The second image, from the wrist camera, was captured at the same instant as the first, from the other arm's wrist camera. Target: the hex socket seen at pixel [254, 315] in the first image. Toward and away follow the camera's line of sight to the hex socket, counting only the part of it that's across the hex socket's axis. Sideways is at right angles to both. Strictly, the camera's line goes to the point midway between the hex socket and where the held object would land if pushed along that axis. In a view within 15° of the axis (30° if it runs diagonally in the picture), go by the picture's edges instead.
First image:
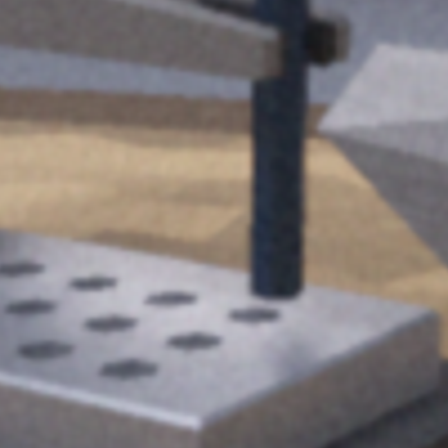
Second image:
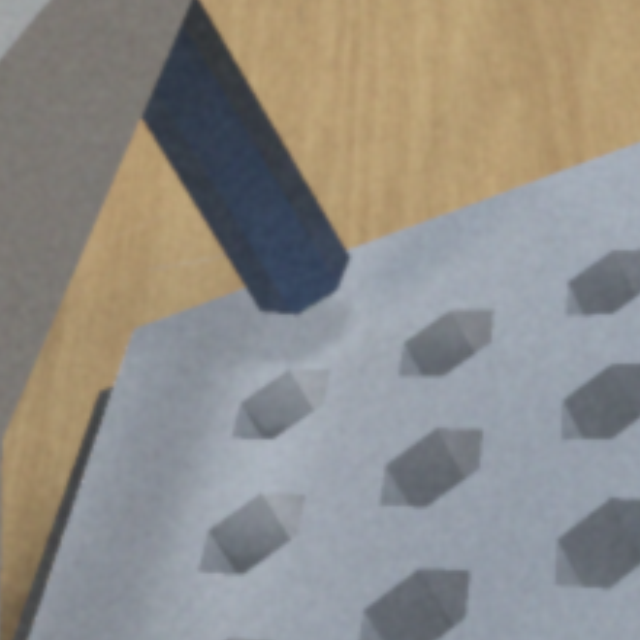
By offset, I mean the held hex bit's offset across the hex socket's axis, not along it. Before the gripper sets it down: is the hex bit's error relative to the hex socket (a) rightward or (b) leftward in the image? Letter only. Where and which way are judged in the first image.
a
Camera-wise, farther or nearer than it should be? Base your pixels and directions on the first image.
Nearer
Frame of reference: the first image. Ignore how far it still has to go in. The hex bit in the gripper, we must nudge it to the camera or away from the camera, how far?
Away from the camera, 6.6 mm.
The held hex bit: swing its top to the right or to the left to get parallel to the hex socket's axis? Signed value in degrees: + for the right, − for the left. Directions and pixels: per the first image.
-1
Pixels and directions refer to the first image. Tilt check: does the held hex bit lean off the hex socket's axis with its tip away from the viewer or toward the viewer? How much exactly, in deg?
0°
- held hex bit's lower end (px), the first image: x=277, y=296
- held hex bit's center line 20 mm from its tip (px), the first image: x=279, y=145
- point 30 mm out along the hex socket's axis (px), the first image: x=252, y=95
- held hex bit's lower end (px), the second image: x=308, y=288
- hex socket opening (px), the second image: x=281, y=403
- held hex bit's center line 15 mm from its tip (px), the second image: x=213, y=130
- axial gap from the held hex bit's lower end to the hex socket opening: 4.7 mm
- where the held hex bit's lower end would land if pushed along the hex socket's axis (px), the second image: x=336, y=335
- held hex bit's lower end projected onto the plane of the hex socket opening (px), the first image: x=277, y=330
